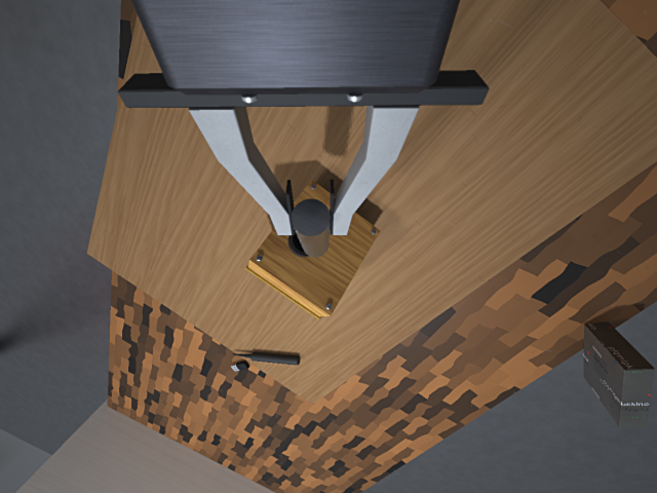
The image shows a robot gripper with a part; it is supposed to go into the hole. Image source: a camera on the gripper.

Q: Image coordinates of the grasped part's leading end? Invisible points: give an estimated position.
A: [315, 244]

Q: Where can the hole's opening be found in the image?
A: [304, 240]

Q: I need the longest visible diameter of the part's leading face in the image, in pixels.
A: 26

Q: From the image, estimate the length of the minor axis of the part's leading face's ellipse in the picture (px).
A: 26

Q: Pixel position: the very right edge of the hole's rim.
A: [316, 241]

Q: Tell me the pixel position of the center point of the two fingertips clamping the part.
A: [312, 227]

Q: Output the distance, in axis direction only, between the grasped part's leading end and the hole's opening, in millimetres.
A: 24

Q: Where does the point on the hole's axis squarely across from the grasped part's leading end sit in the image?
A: [311, 231]

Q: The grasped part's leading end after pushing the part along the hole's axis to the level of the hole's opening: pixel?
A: [308, 252]

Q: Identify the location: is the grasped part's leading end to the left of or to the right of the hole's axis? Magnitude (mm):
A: 3 mm right

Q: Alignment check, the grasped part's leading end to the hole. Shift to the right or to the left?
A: Left

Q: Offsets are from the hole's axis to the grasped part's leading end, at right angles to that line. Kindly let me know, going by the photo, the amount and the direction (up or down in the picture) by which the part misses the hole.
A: Down, 10 mm

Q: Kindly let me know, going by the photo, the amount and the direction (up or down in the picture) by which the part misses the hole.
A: Down, 10 mm

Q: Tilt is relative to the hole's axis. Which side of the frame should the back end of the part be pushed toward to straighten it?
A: Right

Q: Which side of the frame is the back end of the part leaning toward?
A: Left

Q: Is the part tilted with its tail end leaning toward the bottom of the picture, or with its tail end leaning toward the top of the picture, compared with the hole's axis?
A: Down
